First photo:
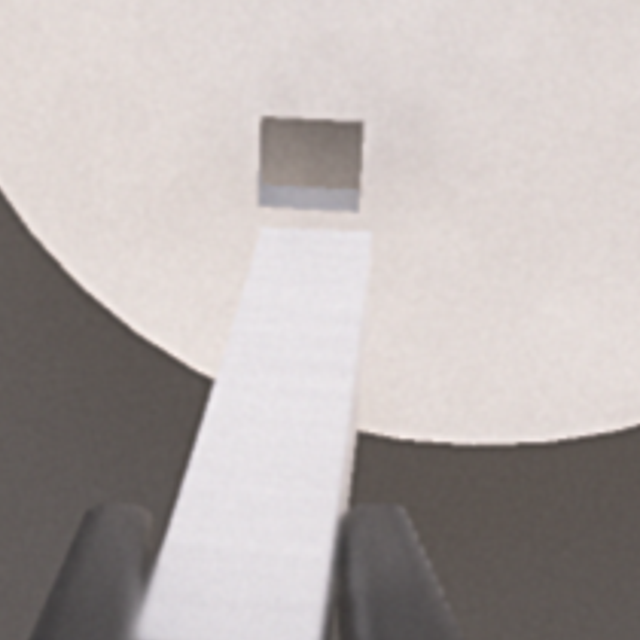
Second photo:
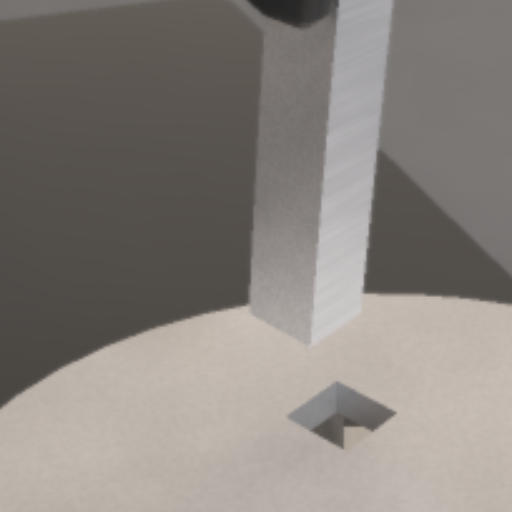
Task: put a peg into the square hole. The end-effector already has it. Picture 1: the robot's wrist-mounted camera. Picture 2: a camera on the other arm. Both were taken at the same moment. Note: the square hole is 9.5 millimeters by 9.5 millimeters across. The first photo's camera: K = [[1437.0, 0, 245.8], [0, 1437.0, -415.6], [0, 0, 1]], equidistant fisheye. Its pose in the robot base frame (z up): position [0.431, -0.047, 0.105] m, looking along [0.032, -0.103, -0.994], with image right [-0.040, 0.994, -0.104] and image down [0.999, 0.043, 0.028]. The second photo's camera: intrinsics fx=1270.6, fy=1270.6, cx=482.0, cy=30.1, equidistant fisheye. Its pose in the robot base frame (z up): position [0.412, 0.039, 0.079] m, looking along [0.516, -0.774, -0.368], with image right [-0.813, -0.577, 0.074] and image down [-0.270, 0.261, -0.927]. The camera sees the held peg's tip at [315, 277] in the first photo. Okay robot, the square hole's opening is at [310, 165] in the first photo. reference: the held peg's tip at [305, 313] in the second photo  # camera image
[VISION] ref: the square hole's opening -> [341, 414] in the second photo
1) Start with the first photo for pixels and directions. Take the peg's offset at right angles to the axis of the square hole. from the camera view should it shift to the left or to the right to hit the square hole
to the left
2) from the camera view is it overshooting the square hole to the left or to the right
to the right
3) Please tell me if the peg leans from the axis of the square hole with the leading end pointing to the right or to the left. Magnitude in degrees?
2° right
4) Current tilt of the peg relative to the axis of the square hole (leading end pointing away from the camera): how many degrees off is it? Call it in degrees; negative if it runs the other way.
3
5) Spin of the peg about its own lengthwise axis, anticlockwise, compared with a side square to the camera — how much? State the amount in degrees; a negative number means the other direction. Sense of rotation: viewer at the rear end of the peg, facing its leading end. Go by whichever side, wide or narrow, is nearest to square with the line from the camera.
8
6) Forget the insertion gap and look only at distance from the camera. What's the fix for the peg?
Move it toward the camera.
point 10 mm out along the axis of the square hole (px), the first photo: [302, 212]
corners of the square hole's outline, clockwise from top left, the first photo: [260, 115], [364, 121], [359, 212], [257, 207]
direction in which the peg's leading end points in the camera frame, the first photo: [0.13, 0.02, 0.99]
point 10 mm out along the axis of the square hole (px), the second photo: [343, 348]
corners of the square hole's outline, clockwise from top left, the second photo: [285, 416], [336, 380], [397, 412], [347, 451]
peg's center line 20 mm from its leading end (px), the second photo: [316, 161]
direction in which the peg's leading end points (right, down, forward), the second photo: [-0.13, 0.92, 0.37]
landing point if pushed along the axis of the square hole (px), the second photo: [305, 405]
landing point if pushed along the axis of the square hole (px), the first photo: [324, 208]
